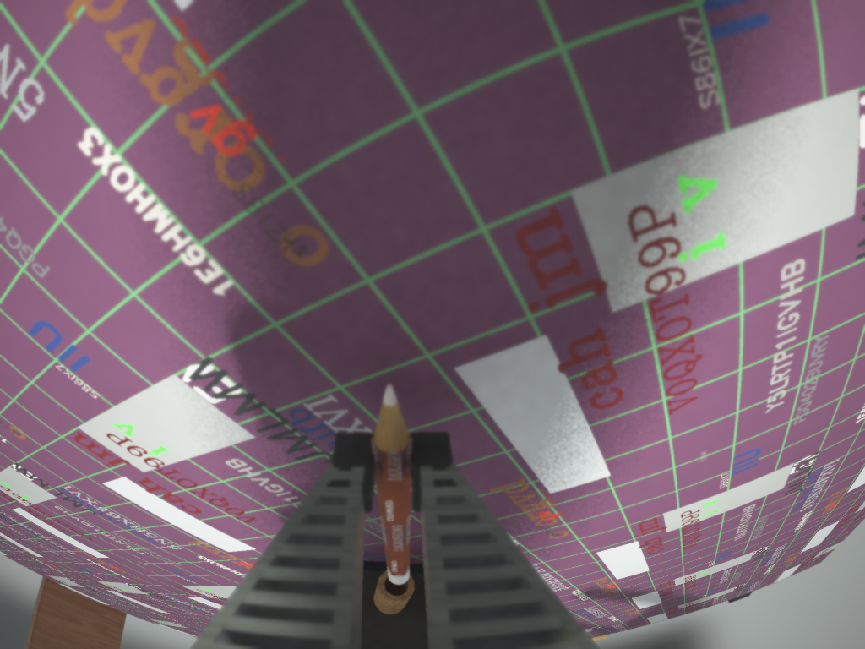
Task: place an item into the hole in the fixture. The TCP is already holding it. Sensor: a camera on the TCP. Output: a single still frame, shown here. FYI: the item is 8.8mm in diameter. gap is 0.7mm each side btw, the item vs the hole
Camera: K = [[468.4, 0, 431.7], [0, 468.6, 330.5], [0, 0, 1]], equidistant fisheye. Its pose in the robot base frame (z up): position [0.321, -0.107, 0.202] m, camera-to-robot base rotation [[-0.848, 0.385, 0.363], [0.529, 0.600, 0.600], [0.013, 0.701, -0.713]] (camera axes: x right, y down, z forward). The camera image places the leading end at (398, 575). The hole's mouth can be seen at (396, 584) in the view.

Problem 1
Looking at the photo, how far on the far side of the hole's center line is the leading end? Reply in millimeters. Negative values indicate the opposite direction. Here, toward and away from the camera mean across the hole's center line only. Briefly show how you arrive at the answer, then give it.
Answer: Leading end at (398, 575), hole at (396, 584)
Gap along the axis ≈ 7.1 mm
Pushed straight in, it lands at (397, 579)
Its miss has a component of 5.0 px to the far side
Scale that way ≈ 2.17 px/mm
Offset = 5.0 / 2.17 = 2.3 mm
=> 2.3
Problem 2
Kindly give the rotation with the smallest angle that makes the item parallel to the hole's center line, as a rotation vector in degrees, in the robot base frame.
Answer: [0, 0, -7]
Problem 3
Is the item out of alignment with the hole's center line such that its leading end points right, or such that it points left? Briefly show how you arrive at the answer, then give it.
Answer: Leading end at (398, 575)
50 mm back along its center line: (396, 534)
If it were straight, that would be at (415, 535)
The difference has a component of 17.9 px left
At about 3.13 px/mm, that's 17.9 / 3.13 = 5.7 mm
Its back end leans asin(5.7 / 50) = 7° that way, so its leading end points right
=> right
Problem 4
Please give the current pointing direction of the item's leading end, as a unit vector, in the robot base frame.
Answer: [0.57, 0.82, 0.00]
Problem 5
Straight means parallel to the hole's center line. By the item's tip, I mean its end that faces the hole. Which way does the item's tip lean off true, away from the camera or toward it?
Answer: Away
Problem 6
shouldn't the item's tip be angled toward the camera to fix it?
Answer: yes
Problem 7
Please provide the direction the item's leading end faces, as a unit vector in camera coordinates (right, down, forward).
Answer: [-0.05, 0.71, 0.70]
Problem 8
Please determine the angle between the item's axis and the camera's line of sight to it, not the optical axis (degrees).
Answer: 16
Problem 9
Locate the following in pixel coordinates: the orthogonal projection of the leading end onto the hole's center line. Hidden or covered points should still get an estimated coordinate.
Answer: (398, 580)
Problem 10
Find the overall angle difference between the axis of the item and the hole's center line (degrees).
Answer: 7
